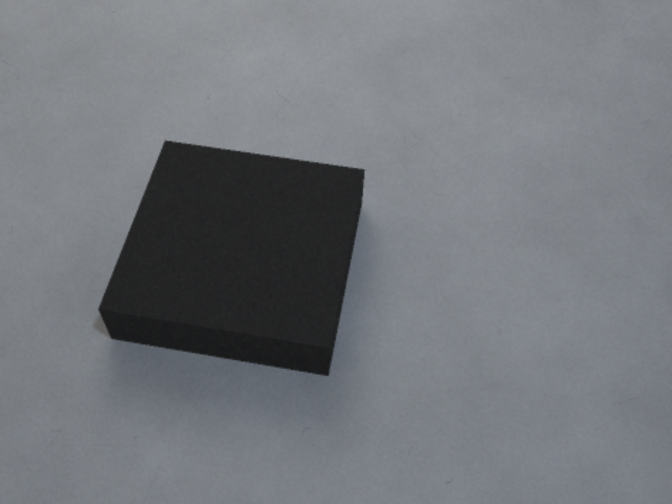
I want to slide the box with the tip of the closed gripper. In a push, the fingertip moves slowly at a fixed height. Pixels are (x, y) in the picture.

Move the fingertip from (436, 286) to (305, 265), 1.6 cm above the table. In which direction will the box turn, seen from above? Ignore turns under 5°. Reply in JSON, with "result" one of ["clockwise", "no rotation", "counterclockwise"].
{"result": "no rotation"}
